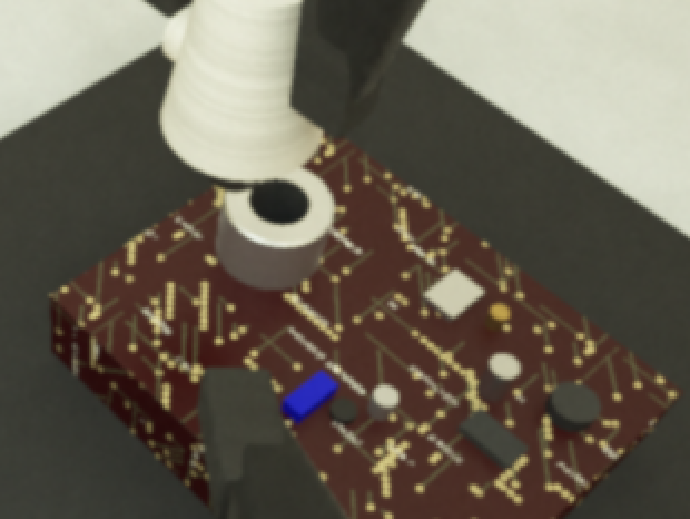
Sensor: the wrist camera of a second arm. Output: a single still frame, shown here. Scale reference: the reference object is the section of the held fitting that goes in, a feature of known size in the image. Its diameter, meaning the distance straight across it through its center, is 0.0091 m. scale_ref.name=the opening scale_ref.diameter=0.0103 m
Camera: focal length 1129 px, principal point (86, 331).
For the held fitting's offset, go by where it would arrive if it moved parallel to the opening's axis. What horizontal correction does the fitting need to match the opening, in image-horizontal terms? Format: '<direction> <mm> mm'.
right 8.1 mm
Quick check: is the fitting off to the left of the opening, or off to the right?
It's off to the left.
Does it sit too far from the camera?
No.
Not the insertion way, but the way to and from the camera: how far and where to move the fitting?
6.0 mm farther from the camera
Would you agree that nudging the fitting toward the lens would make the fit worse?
Yes
